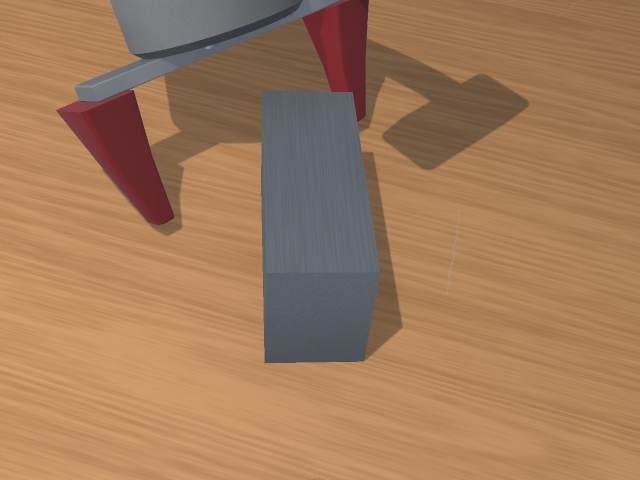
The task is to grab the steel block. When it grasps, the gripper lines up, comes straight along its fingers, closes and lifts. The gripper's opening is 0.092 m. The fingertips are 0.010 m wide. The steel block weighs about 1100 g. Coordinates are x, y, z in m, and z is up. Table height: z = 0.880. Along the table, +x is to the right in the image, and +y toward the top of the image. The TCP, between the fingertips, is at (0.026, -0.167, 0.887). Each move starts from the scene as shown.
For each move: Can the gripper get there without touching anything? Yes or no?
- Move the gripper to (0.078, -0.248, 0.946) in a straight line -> Yes
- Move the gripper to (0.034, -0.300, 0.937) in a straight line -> No
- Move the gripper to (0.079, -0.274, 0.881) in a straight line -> No
